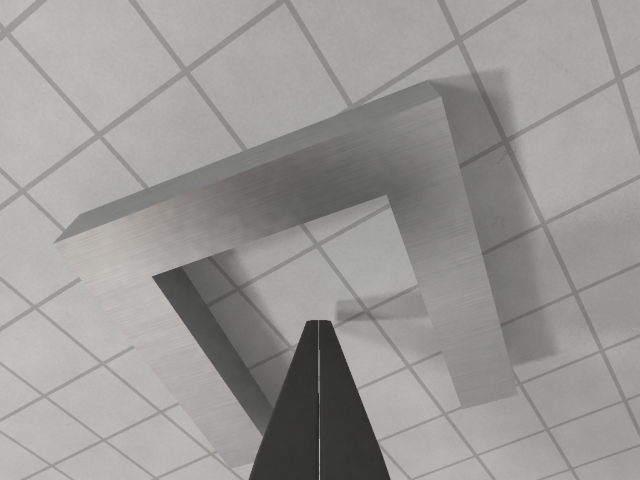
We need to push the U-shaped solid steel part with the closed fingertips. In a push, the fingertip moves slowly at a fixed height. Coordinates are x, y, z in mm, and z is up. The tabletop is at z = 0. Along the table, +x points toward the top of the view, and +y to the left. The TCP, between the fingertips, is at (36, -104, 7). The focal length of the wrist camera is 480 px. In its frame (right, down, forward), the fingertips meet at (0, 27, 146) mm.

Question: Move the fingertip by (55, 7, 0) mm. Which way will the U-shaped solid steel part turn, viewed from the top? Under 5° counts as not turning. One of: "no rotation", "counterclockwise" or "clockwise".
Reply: no rotation
